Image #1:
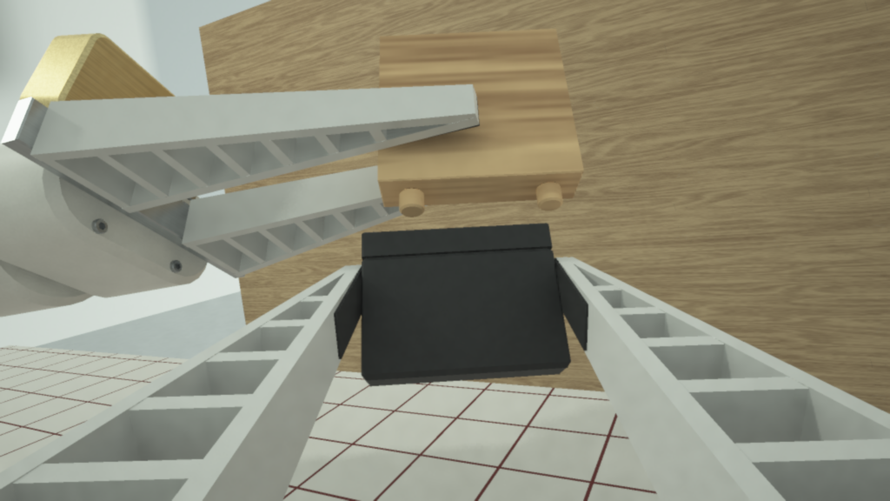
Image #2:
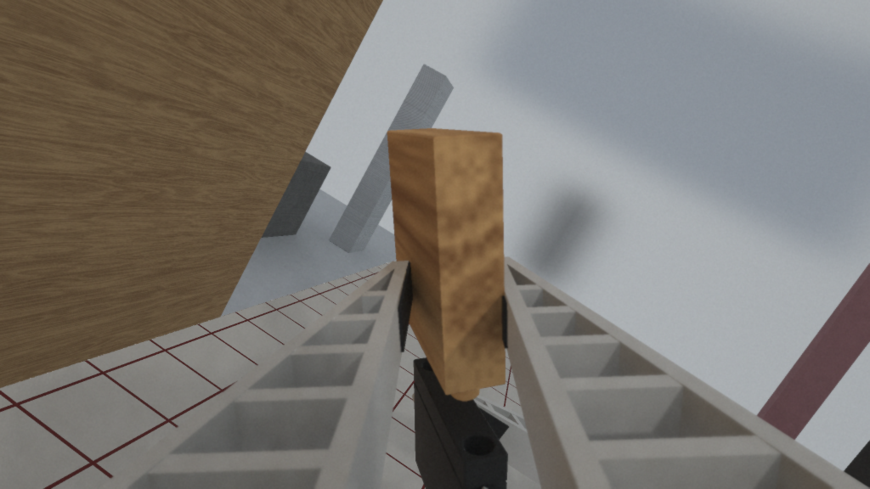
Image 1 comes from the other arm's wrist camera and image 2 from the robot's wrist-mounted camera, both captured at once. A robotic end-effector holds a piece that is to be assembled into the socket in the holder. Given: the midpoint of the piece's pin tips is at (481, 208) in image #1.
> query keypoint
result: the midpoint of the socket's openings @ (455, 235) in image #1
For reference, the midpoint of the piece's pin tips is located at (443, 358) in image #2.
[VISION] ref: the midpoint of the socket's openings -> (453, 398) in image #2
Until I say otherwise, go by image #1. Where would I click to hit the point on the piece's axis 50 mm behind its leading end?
(470, 84)

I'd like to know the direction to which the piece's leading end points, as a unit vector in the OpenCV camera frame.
[0.05, 0.90, -0.44]

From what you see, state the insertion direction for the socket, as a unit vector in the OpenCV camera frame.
[0.07, 0.91, -0.40]

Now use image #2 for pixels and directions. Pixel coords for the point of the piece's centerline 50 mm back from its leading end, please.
(436, 193)

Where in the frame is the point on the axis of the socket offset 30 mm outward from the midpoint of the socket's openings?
(453, 302)

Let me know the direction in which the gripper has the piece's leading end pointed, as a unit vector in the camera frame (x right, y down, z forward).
[0.05, 0.96, 0.26]

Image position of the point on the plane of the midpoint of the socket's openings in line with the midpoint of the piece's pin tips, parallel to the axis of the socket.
(444, 383)

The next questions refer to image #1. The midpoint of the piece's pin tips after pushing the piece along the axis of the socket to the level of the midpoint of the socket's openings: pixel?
(484, 234)

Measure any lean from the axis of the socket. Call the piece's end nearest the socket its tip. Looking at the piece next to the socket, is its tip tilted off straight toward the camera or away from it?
Its tip is tilted off toward the camera.

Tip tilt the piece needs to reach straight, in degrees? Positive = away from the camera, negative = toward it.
+2°

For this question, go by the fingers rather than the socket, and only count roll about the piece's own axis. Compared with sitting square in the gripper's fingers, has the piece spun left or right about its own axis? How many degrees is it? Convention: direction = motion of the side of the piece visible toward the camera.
Right, 15 degrees

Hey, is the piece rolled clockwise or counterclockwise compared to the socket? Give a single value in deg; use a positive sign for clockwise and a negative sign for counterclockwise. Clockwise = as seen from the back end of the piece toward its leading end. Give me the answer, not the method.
1

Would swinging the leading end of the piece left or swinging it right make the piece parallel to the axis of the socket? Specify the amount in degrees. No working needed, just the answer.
Right, 1 degree

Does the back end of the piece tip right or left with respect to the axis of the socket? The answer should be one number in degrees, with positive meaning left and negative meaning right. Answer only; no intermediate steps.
-1

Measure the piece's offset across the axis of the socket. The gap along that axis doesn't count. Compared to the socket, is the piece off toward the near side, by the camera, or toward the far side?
Toward the far side, 1.0 mm.
